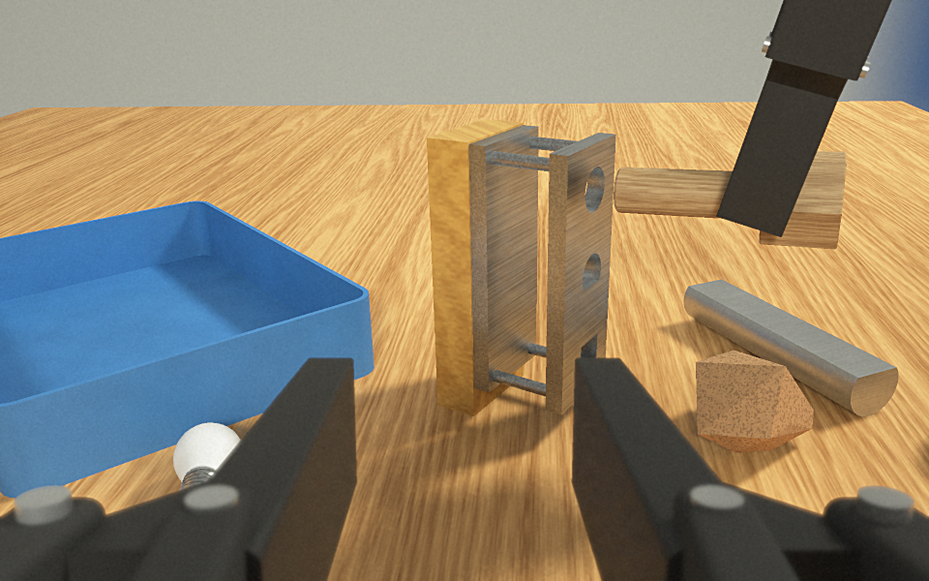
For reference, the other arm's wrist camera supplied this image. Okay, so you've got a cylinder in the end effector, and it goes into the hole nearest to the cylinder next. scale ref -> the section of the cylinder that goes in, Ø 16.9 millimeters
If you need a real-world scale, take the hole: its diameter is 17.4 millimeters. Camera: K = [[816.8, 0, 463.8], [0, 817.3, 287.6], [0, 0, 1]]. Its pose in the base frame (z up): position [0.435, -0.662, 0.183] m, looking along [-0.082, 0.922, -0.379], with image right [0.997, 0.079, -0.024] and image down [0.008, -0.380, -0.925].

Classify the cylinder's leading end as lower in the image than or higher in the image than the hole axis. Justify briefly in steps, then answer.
Leading end at [618, 189], hole at [595, 189]
Gap along the axis ≈ 9.1 mm
Pushed straight in, it lands at [595, 186]
Its miss has a component of 3.1 px up in the image
Scale that way ≈ 2.68 px/mm
Offset = 3.1 / 2.68 = 1.2 mm
Answer: Higher

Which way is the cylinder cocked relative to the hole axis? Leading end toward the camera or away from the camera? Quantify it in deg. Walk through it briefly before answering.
If it were straight, the cylinder would be seen about 68° from end-on
It's seen about 78° from end-on
Its tail end leans 78 - 68 = 10° away from the camera, so its leading end points toward the camera
Answer: Toward, 10°

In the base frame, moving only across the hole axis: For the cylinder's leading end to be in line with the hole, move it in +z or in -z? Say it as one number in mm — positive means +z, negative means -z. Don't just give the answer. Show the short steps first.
Move down in the image ≈ 1.1 mm, along [-0.14, -0.25, -0.96]
Move away from the camera ≈ -0.3 mm, along [0.46, 0.84, -0.29]
z: 1.1 × -0.96 + -0.3 × -0.29 = -1.0 mm
Answer: -1.0

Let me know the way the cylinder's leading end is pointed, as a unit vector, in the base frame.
[-0.95, 0.31, -0.04]

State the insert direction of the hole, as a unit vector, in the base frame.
[-0.88, 0.48, 0.00]

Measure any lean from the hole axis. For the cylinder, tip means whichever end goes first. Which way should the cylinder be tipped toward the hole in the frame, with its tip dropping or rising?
rising

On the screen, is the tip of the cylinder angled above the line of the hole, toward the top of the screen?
No

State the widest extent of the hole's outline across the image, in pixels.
46 px

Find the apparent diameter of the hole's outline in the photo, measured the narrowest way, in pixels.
18 px

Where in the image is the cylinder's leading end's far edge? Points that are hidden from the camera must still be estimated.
[622, 190]

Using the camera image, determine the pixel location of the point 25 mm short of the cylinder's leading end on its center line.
[687, 193]

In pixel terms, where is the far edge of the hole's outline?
[604, 190]

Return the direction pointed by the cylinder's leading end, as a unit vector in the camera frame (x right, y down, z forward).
[-0.92, -0.09, 0.38]

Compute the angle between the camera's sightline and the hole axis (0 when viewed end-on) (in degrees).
67°

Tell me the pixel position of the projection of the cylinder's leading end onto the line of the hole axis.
[617, 192]

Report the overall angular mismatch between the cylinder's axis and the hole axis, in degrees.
11°
